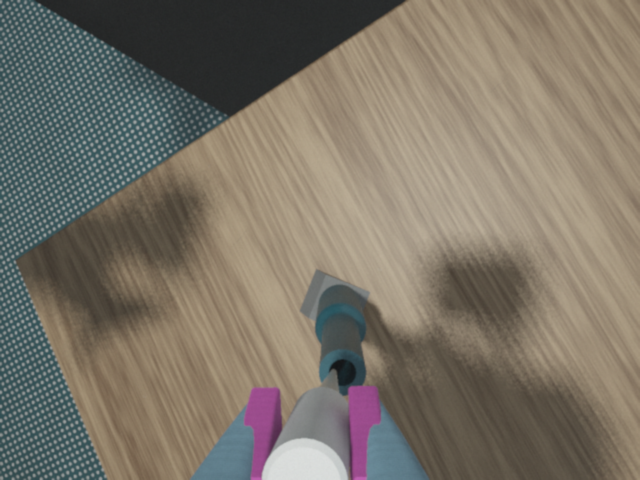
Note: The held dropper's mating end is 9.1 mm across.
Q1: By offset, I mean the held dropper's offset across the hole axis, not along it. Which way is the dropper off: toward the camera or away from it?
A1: Toward the camera, 1.7 mm.
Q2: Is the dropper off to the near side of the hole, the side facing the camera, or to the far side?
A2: near
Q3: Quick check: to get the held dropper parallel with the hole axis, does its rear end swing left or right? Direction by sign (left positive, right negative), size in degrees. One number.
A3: -2
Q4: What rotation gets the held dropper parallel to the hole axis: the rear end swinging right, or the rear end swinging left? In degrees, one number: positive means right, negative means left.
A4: 2
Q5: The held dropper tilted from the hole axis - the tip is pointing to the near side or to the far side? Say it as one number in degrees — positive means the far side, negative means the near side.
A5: 8
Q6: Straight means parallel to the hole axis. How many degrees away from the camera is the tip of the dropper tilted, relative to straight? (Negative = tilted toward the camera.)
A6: 8°
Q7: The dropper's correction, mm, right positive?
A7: 3.0 mm
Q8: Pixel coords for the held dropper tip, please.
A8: [333, 371]
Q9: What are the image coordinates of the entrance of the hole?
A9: [342, 372]
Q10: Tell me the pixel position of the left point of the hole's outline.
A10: [328, 372]
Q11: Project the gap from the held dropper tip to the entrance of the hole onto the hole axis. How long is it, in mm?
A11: 4.0 mm
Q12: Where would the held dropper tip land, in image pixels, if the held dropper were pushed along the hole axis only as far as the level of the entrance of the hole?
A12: [333, 368]
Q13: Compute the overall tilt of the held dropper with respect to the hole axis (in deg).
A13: 9
